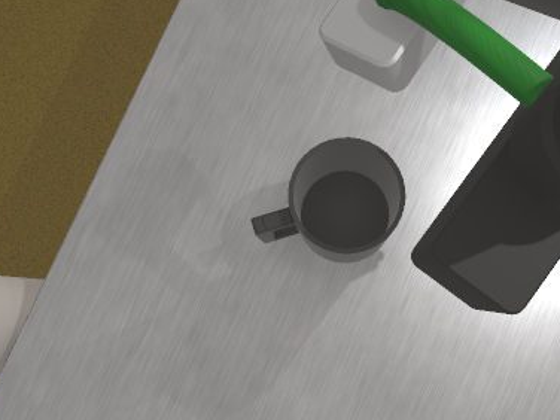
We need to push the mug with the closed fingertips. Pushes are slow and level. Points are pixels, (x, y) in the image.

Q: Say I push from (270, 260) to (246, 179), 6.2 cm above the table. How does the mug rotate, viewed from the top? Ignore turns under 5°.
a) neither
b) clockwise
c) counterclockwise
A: b
